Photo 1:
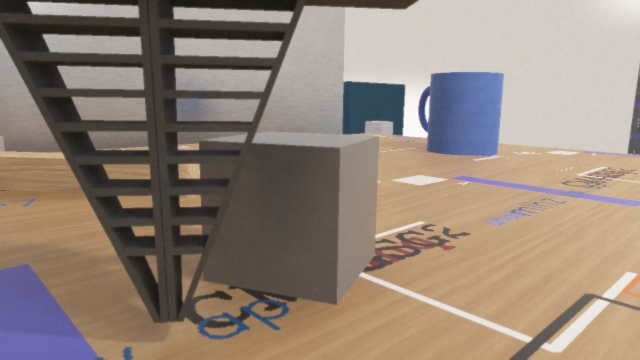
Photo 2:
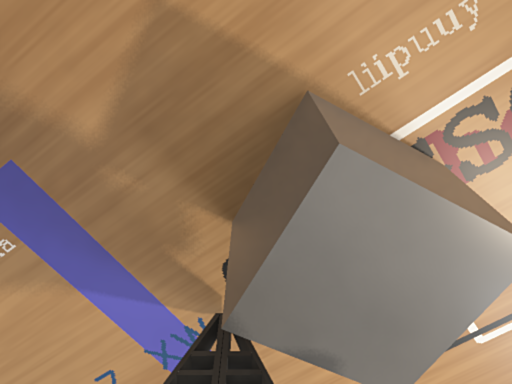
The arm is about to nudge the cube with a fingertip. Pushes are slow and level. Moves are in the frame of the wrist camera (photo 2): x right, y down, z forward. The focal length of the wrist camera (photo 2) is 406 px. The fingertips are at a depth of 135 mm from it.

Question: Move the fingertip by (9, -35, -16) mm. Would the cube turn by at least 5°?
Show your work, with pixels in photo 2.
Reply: The push goes from (226, 322) to (254, 220).
In photo 2, it goes mostly up.
The center of mass is at (349, 232). Projected to the push's height, it's at (337, 202).
The push's line passes left of the center of mass.
Pushing up, left of the center of mass, turns it clockwise.
Answer: Yes
